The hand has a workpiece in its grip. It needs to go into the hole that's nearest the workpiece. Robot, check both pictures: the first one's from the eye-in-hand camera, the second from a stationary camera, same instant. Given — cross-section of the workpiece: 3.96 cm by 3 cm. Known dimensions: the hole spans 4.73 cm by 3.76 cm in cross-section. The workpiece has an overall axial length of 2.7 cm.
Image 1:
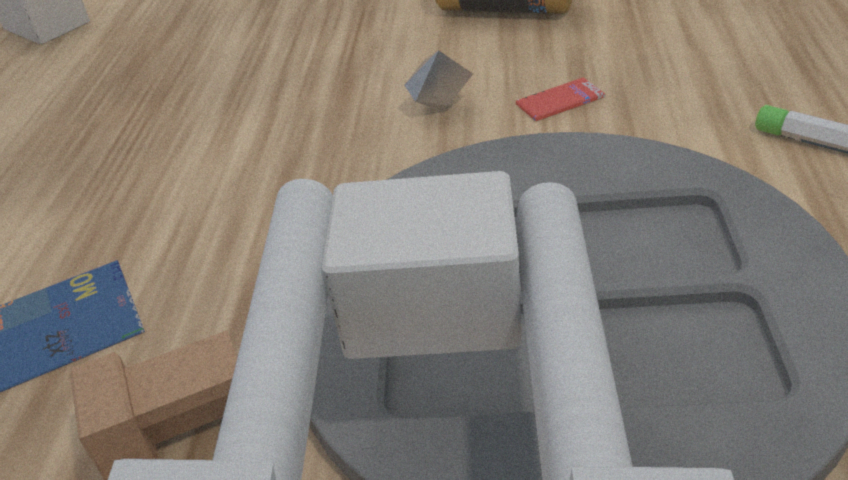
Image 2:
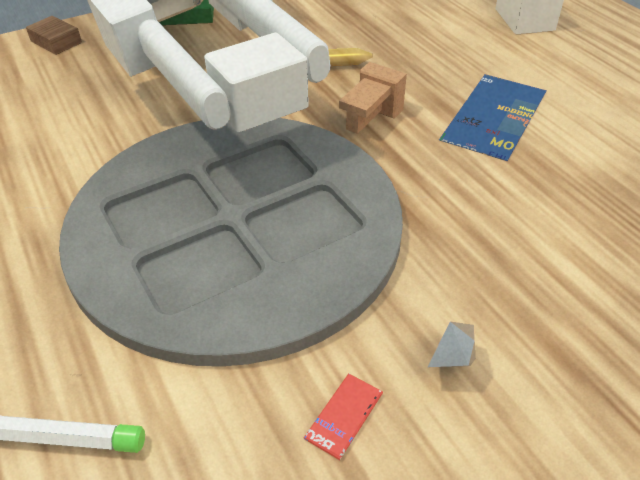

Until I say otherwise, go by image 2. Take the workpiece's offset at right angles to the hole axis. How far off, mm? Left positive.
-3.1 mm
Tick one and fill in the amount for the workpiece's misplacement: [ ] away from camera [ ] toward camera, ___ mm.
Away from camera, 13.1 mm
